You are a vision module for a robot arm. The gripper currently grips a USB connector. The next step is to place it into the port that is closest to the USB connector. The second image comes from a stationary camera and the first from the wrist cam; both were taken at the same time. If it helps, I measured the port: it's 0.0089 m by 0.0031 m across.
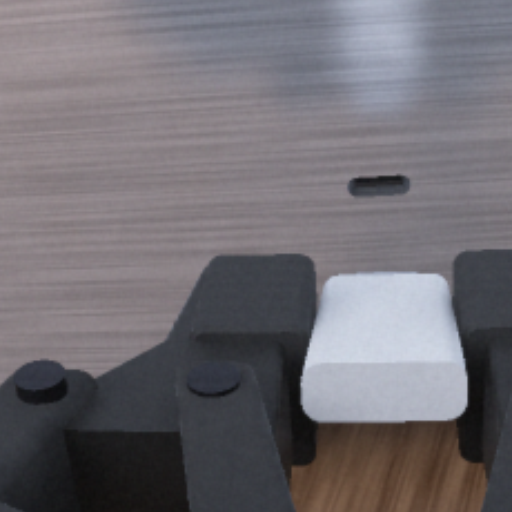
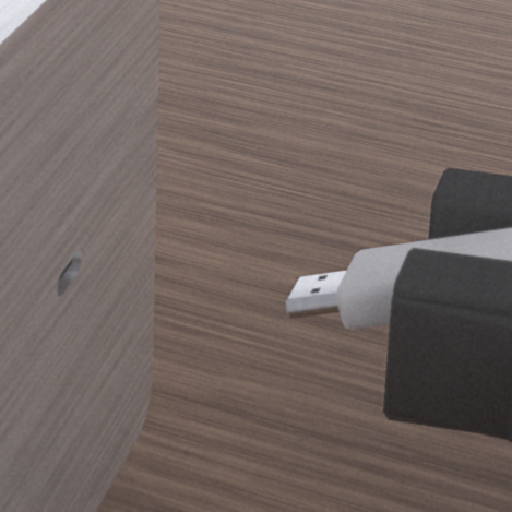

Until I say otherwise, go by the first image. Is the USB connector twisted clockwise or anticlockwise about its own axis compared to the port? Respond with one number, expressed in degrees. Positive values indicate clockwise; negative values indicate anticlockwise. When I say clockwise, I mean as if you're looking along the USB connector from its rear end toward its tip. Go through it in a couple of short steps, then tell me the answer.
Across its tip, its midline runs from [351, 282] to [421, 281]
Matched to the port, that would run from [351, 283] to [421, 279]
So it's rolled about 2° clockwise
Answer: 2

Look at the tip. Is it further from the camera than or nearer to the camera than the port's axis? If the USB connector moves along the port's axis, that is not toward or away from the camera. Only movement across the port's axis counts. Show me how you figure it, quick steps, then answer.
The first image: tip at [386, 281], port at [378, 186]
The second image: tip at [294, 297], port at [69, 273]
Let g be the gap along the axis, d the offset away from the first image's camera, and s the offset to the right in the first image
s ≈ 0.7 mm
In the first image it looks 11.3 mm out along the axis: 0.43 g + 0.9 d = 11.3
In the second image it looks 26.2 mm out along the axis: 0.96 g + 0.12 d + 0.25 s = 26.2
Solving: g = 27.2 mm, d = -0.4 mm
Answer: Nearer

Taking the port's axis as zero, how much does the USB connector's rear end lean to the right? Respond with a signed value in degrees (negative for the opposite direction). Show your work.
Tip at [386, 281]
30 mm back along its center line: [385, 357]
If it were straight, that would be at [389, 441]
The difference has a component of 3.4 px to the left
At about 10.74 px/mm, that's 3.4 / 10.74 = 0.3 mm
Its rear end leans asin(0.3 / 30) = 1° that way, so its tip points to the right
Answer: -1

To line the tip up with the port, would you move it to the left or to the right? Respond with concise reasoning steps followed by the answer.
Tip at [386, 281], port at [378, 186]
Gap along the axis ≈ 27.2 mm
Pushed straight in, it lands at [383, 182]
Its miss has a component of 5.0 px to the right
Scale that way ≈ 7.17 px/mm
Offset = 5.0 / 7.17 = 0.7 mm
Answer: Left

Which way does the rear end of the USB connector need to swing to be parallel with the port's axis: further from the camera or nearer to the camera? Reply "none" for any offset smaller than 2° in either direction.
Further

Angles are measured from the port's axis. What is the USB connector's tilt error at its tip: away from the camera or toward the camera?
The tip is off by 17° away from the camera.
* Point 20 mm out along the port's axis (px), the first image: [380, 256]
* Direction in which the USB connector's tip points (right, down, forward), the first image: [0.03, -0.10, 0.99]
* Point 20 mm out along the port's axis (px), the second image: [232, 296]
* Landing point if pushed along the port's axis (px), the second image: [71, 266]
